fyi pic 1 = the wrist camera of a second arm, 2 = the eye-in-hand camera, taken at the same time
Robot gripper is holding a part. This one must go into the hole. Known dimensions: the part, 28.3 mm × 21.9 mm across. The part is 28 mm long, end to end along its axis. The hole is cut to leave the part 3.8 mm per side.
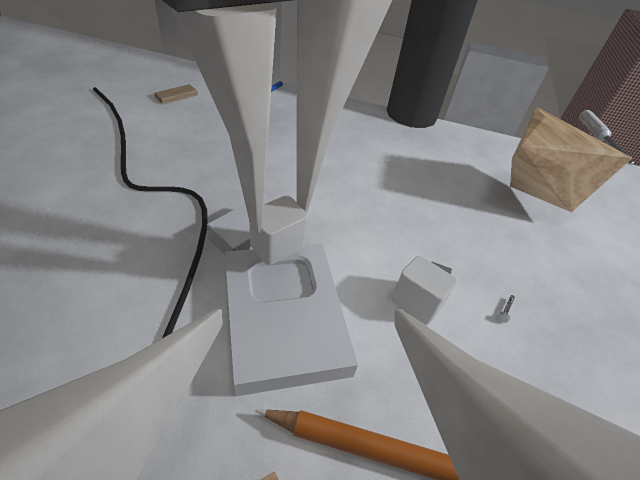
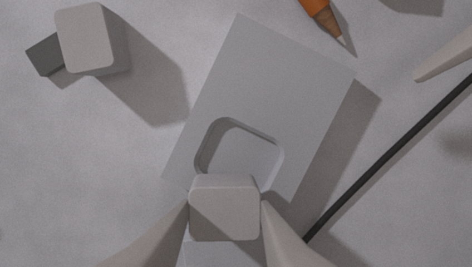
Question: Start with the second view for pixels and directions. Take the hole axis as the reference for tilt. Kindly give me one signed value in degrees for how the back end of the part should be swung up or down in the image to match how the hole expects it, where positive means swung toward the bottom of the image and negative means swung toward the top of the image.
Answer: +2°

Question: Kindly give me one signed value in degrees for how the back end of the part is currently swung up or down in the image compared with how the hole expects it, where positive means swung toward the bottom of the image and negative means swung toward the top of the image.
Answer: -2°

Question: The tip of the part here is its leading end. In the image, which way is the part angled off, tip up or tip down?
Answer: Tip down

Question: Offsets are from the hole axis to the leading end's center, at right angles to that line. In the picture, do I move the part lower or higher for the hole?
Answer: Move it higher in the picture.

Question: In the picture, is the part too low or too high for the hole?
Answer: It's too low in the picture.

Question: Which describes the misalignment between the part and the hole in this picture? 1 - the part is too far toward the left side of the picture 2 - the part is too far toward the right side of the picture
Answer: 1

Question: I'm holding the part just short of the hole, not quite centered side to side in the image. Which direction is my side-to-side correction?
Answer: Rightward.

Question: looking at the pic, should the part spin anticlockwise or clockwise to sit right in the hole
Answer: clockwise

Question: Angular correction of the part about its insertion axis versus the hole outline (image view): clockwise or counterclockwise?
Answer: clockwise
